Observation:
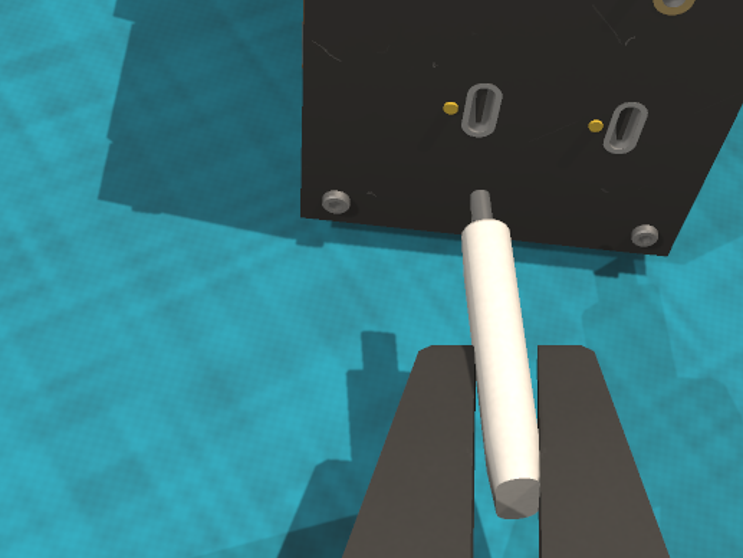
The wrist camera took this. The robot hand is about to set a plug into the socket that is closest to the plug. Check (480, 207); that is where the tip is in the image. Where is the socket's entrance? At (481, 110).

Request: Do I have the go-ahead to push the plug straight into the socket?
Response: Not yet. Swing the plug's rear end 7° to the left, pivoting on its tip. Twist it 10° clockwise, as seen from its rear end. Then push it straight in.
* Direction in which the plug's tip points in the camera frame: [-0.12, -0.88, 0.45]
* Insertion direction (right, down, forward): [0.00, -0.88, 0.48]
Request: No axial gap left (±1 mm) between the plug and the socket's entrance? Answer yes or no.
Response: No
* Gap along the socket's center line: 17.2 mm
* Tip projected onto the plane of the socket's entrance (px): (481, 110)
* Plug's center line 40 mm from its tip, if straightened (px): (476, 480)
